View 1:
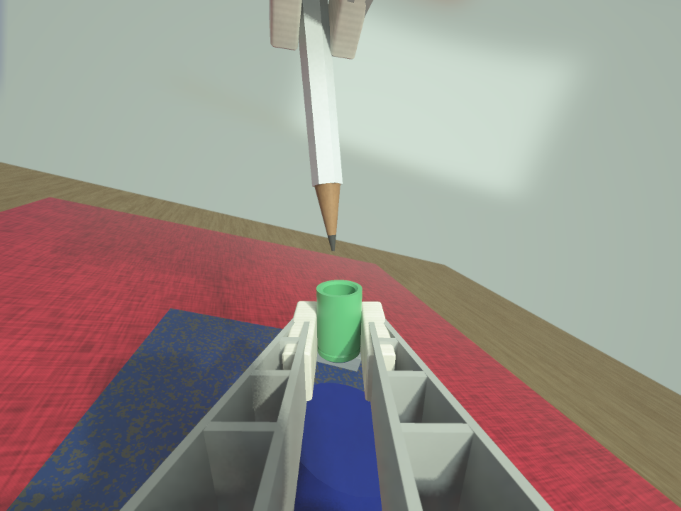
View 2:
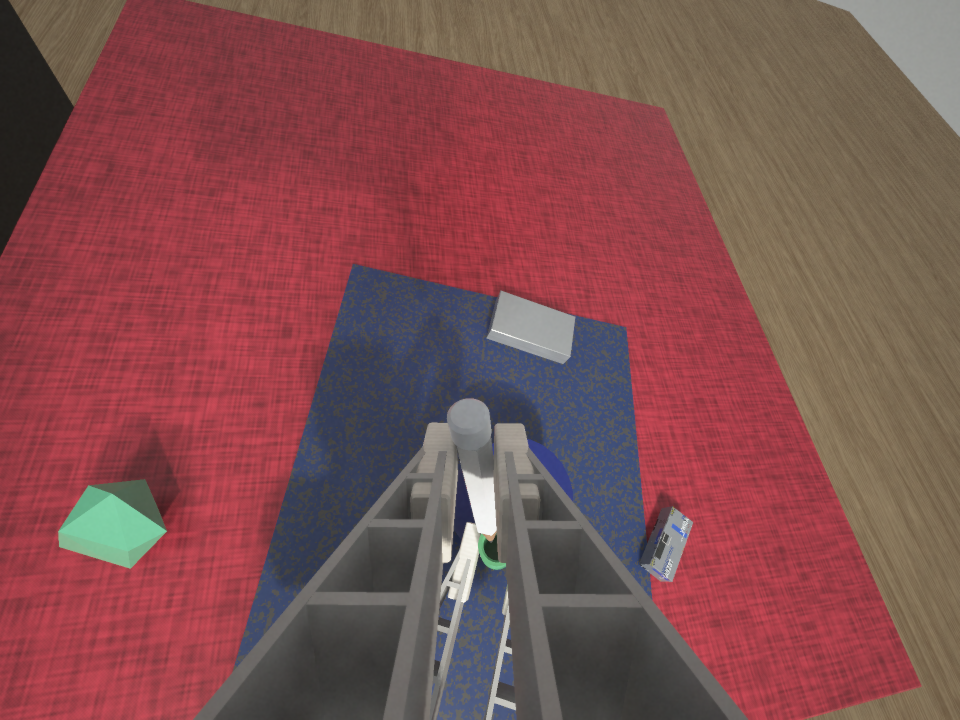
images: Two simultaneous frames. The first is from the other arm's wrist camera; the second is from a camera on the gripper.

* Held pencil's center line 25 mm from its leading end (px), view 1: (326, 175)
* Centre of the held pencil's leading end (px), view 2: (491, 541)

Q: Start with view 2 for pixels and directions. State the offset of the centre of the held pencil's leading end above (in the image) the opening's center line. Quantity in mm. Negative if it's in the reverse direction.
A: +0.1
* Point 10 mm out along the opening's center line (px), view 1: (339, 260)

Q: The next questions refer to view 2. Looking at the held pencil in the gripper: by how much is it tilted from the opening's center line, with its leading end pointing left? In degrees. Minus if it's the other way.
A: -3
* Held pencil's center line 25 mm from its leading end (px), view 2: (487, 518)
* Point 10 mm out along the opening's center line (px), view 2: (496, 542)

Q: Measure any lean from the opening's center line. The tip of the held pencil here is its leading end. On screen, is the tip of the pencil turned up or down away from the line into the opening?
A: down
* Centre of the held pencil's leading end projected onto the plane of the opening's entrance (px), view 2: (491, 545)
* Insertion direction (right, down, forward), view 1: [-0.01, 0.96, 0.28]
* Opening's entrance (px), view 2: (496, 545)
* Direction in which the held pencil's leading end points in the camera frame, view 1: [0.08, 0.99, 0.11]
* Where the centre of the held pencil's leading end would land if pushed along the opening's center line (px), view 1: (333, 288)
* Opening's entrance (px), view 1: (339, 287)
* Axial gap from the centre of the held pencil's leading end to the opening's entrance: 13.5 mm
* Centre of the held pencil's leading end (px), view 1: (333, 251)

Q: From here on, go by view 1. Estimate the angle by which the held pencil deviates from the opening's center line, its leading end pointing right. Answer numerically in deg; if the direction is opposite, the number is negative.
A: +5
